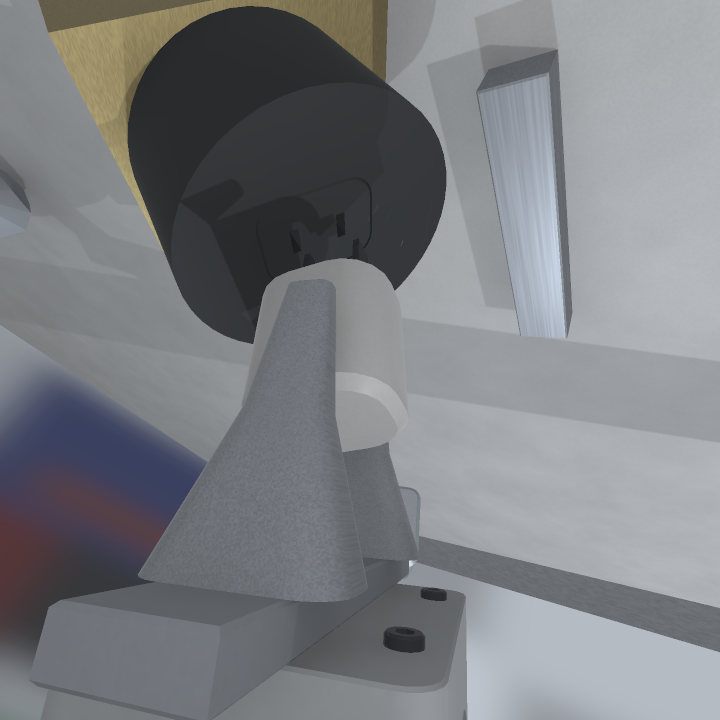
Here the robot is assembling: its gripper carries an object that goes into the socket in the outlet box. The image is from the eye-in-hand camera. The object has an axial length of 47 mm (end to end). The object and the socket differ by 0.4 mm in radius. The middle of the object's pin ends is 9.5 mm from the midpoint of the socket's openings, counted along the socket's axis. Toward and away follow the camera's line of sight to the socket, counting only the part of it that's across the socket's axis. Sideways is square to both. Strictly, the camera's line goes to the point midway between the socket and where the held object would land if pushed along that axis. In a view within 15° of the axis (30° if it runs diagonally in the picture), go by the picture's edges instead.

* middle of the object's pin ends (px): (336, 255)
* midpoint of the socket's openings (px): (318, 233)
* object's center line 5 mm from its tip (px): (335, 269)
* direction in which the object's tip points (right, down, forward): [0.01, -0.81, 0.59]
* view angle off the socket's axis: 44 degrees
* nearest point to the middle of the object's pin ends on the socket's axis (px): (335, 255)
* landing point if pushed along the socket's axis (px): (319, 232)

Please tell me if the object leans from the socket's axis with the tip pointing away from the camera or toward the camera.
away

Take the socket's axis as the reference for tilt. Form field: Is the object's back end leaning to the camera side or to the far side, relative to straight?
The back end leans 15° to the camera side.

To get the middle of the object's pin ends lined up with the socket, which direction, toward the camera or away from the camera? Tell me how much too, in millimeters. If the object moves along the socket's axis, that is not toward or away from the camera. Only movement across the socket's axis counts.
toward, 0.1 mm

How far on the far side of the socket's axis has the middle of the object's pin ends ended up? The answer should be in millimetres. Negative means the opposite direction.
0.1

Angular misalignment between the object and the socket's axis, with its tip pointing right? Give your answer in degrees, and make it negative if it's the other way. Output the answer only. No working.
25

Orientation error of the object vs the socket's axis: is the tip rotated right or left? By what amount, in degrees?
right, 25 degrees

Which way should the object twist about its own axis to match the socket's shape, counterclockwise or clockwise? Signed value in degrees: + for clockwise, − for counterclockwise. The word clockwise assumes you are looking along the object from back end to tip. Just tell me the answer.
19

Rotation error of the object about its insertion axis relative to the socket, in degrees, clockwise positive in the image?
-19

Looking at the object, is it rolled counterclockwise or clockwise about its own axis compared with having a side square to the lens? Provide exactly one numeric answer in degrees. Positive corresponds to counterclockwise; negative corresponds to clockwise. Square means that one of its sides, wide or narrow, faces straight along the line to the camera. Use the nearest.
26
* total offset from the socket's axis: 0.3 mm
